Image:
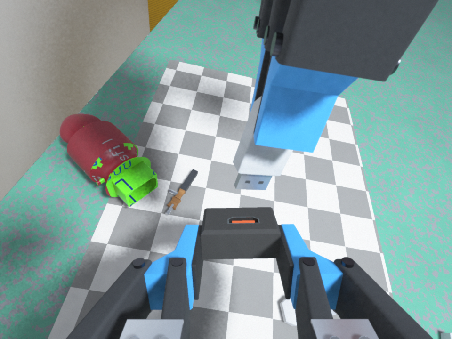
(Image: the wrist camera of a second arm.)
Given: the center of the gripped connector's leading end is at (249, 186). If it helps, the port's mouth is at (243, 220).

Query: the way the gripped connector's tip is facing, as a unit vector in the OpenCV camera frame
[-0.28, 0.79, 0.54]
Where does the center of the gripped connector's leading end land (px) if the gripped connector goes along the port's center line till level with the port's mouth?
(248, 232)
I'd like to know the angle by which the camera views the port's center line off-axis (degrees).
57
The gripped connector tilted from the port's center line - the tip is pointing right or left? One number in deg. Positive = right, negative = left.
-18
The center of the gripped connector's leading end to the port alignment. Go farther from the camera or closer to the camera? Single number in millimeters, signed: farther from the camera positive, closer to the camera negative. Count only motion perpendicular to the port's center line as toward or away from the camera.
10.4
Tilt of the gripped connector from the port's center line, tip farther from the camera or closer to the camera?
farther
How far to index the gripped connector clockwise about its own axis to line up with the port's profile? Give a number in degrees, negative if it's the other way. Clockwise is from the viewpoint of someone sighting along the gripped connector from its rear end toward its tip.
18
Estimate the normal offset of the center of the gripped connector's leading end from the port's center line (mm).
10.6
